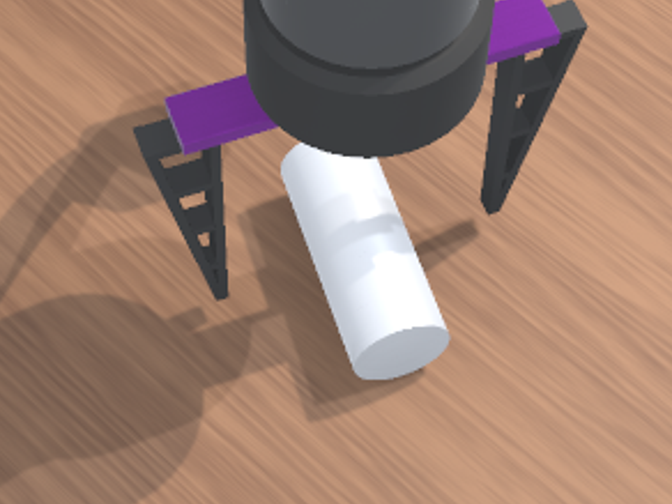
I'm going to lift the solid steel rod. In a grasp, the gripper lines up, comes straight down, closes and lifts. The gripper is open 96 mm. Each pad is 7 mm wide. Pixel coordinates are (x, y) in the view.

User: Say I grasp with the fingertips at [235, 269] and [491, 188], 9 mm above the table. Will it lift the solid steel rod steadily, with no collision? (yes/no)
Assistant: yes
